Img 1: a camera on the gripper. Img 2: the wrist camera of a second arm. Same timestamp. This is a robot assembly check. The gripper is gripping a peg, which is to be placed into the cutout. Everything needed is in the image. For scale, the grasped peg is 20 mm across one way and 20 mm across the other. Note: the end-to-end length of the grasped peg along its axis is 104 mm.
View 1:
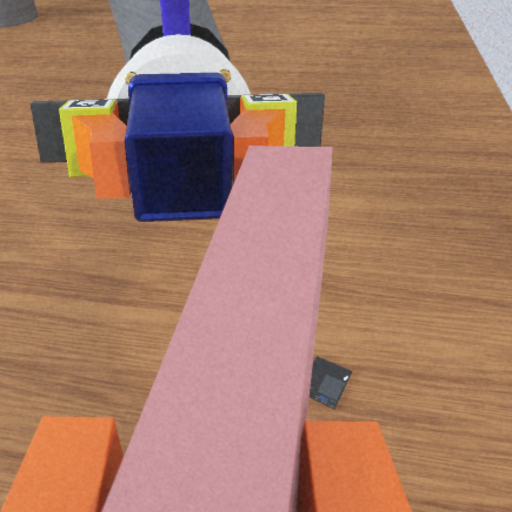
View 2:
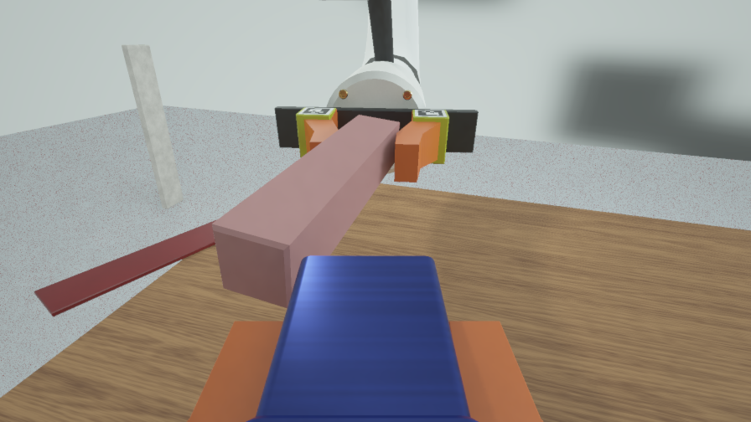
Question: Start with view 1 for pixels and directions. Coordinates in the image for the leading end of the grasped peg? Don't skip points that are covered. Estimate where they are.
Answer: (290, 180)
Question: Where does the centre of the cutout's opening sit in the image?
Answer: (181, 179)
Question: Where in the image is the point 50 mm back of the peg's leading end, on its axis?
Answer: (257, 320)
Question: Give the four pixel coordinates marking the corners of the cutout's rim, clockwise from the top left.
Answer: (134, 141), (223, 138), (223, 212), (142, 216)
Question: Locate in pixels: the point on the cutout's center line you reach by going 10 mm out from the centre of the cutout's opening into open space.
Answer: (181, 199)
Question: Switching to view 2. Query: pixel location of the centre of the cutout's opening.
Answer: (368, 304)
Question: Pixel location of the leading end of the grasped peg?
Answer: (251, 270)
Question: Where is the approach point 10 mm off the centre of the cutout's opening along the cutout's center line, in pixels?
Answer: (369, 274)
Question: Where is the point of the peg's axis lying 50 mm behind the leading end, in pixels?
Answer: (333, 184)
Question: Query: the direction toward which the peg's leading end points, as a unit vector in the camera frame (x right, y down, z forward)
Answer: [-0.30, 0.47, -0.83]
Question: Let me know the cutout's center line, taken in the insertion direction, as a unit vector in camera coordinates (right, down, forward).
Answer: [0.00, 0.50, -0.87]
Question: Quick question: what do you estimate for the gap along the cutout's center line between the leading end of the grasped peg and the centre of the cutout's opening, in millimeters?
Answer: 7.9 mm
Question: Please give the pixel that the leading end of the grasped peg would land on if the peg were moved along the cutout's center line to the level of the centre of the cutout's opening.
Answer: (240, 294)
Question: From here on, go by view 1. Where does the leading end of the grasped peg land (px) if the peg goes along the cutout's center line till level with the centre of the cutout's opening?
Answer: (285, 165)
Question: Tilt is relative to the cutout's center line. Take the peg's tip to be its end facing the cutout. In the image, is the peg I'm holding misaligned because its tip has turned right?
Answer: Yes
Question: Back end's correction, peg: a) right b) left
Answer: a
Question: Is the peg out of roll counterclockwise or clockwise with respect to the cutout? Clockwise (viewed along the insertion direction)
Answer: Counterclockwise
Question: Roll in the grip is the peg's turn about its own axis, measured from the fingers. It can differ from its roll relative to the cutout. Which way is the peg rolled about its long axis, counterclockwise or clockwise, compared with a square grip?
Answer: Counterclockwise
